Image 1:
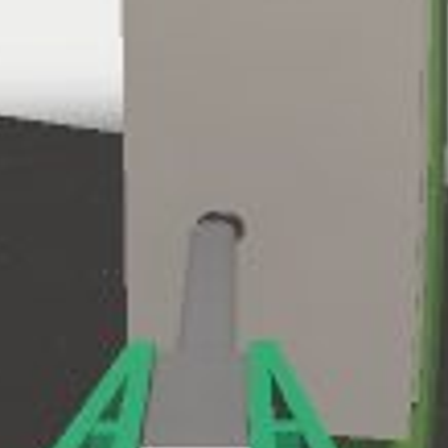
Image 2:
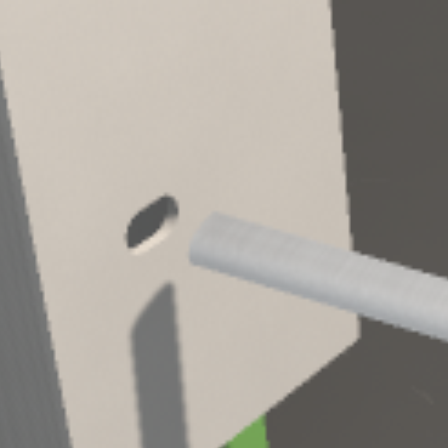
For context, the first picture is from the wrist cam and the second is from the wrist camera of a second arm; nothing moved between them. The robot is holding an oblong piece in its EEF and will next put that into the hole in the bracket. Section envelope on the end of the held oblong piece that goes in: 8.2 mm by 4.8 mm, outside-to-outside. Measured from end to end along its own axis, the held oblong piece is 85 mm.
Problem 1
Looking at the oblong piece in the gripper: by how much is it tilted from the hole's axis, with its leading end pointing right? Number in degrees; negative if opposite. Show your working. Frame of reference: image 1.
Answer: Leading end at (212, 235)
50 mm back along its center line: (205, 357)
If it were straight, that would be at (115, 311)
The difference has a component of 86.0 px right
At about 7.01 px/mm, that's 86.0 / 7.01 = 12.3 mm
Its rear end leans asin(12.3 / 50) = 14° that way, so its leading end points left
Answer: -14
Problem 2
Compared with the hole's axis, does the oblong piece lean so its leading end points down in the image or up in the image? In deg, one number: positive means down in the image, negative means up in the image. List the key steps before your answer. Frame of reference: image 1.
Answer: Leading end at (212, 235)
50 mm back along its center line: (205, 357)
If it were straight, that would be at (115, 311)
The difference has a component of 41.8 px down in the image
At about 7.02 px/mm, that's 41.8 / 7.02 = 6.0 mm
Its rear end leans asin(6.0 / 50) = 7° that way, so its leading end points up in the image
Answer: -7
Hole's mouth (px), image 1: (220, 228)
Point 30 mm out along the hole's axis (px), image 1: (172, 266)
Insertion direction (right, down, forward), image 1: [0.31, -0.15, 0.94]
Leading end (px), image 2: (203, 237)
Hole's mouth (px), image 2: (152, 224)
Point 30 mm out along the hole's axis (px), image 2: (342, 297)
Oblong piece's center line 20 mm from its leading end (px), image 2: (354, 282)
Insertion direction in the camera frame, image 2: [-0.81, -0.31, 0.50]
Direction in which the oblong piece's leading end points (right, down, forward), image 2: [-0.93, -0.28, 0.25]
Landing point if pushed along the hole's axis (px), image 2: (155, 219)
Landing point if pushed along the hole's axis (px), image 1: (223, 226)
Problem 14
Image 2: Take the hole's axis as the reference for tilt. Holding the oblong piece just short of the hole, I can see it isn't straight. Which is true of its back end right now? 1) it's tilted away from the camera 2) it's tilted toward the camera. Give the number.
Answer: 1
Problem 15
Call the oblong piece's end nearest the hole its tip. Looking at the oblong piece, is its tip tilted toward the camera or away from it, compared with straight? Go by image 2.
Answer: toward
